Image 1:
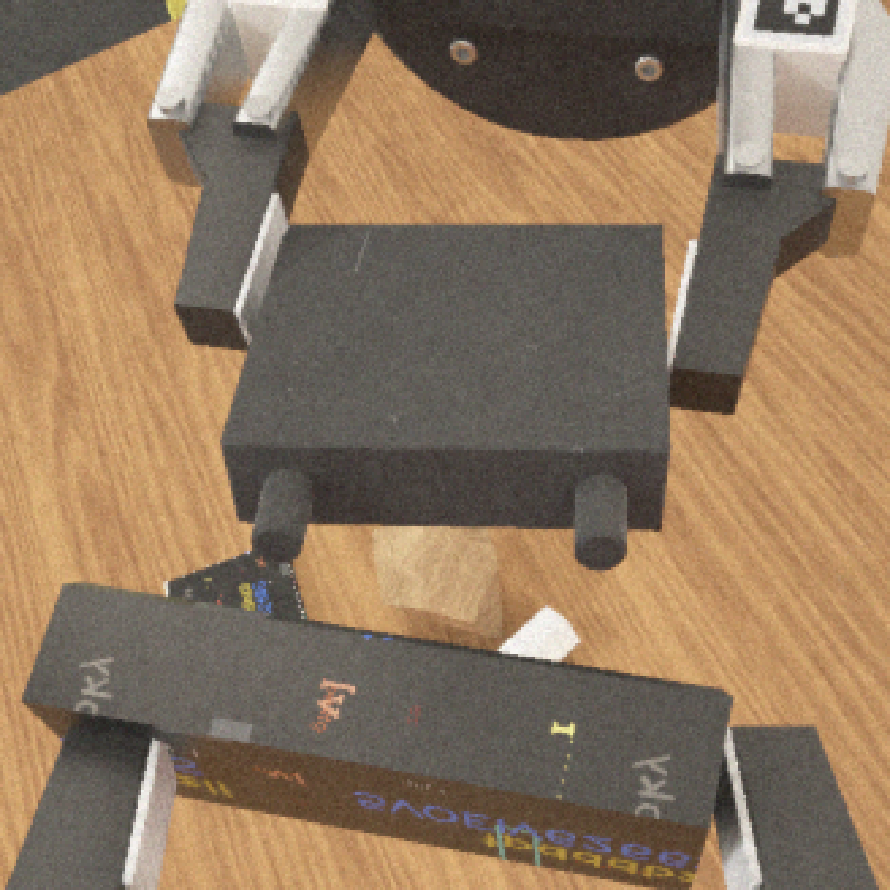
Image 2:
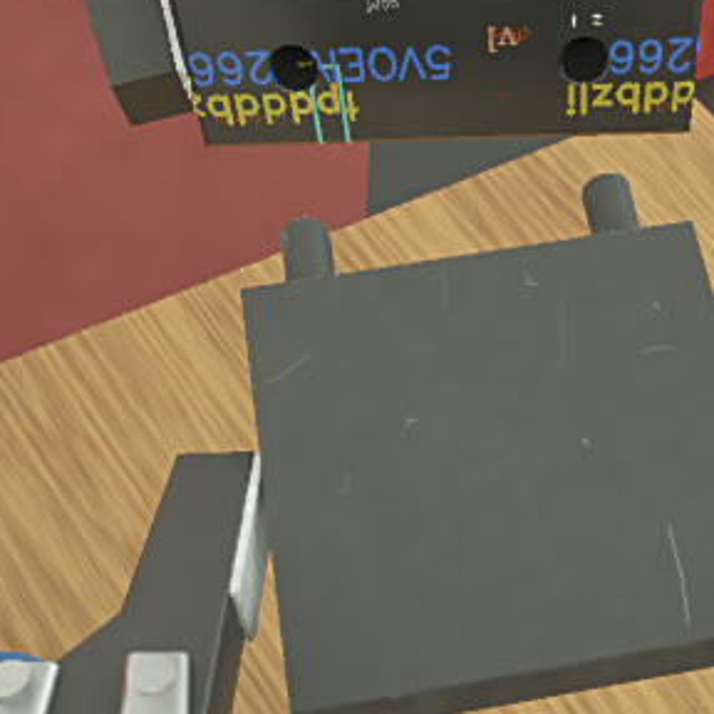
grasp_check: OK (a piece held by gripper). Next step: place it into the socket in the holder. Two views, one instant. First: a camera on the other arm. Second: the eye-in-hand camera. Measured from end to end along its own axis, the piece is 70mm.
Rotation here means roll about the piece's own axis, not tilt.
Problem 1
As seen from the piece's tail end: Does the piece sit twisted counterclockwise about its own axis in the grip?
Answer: No
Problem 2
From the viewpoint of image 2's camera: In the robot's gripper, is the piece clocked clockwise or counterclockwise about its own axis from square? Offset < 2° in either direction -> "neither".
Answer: neither
